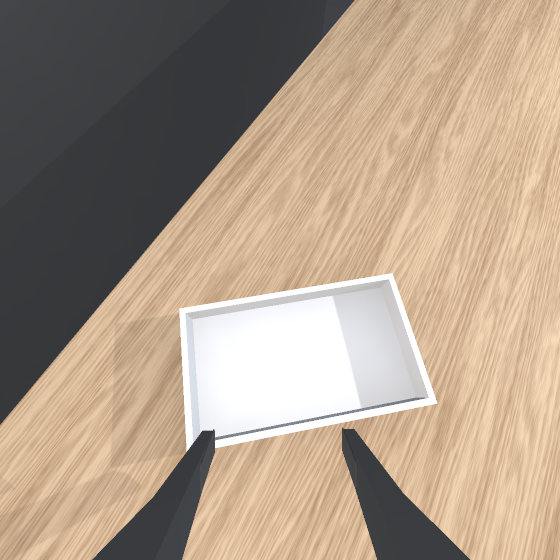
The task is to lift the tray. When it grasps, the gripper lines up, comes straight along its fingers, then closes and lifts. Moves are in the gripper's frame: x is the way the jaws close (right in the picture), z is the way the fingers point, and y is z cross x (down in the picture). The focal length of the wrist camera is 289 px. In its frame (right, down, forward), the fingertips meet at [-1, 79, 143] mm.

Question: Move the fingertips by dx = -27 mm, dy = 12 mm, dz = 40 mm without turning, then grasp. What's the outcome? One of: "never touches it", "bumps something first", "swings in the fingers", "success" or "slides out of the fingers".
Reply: bumps something first

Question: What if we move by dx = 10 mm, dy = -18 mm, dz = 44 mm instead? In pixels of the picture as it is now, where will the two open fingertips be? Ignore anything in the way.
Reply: [244, 370] and [342, 369]

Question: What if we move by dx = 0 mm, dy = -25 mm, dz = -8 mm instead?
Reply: [210, 399] and [346, 398]

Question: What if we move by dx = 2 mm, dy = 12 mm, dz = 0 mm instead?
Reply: [219, 462] and [346, 461]

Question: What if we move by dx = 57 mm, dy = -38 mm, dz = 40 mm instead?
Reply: [318, 340] and [418, 340]
